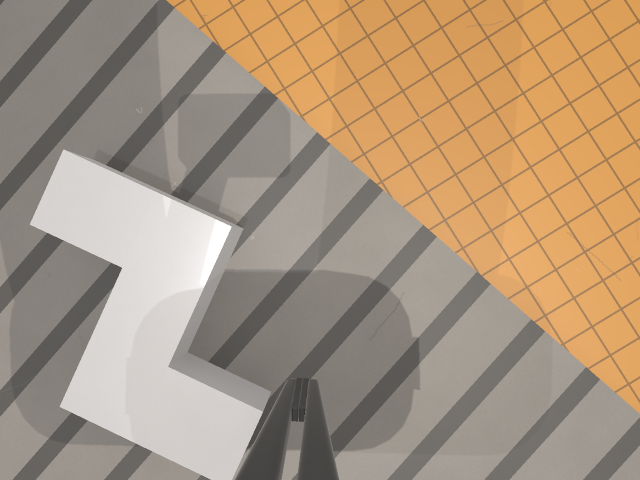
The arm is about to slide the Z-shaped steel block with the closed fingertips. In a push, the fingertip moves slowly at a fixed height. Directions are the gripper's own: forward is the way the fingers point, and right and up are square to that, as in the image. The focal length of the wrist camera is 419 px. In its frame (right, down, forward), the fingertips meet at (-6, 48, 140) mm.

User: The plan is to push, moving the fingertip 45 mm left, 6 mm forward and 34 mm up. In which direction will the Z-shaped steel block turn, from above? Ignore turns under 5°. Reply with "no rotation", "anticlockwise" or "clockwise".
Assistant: anticlockwise

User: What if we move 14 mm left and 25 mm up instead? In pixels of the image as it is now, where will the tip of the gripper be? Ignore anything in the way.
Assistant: (259, 312)

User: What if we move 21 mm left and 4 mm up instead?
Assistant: (239, 371)

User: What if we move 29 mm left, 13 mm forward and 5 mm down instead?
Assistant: (228, 377)

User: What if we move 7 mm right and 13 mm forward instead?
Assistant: (323, 366)
